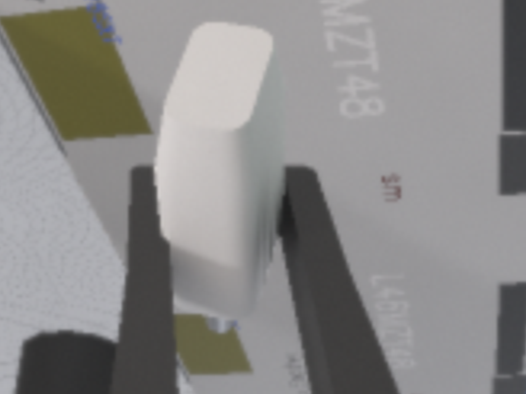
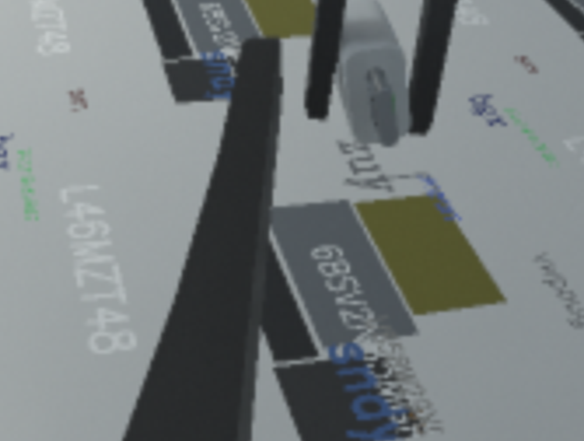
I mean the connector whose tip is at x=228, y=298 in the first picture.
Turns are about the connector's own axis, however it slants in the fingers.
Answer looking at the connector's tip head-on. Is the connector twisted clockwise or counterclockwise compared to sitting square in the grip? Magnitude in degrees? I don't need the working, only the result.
counterclockwise, 18 deg
